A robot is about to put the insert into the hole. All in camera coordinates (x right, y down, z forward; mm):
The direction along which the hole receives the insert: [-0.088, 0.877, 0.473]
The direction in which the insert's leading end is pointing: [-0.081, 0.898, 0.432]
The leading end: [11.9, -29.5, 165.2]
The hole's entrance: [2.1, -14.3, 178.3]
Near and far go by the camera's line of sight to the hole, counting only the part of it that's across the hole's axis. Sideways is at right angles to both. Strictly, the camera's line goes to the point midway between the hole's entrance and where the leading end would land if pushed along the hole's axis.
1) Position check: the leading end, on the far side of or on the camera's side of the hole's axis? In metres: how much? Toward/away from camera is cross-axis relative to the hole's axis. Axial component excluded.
camera's side, 0.0037 m

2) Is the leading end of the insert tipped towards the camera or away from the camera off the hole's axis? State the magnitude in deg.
towards, 3 degrees

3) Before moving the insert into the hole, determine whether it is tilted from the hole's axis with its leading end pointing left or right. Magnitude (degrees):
right, 1 degree

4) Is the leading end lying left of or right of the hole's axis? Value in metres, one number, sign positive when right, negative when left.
0.0083
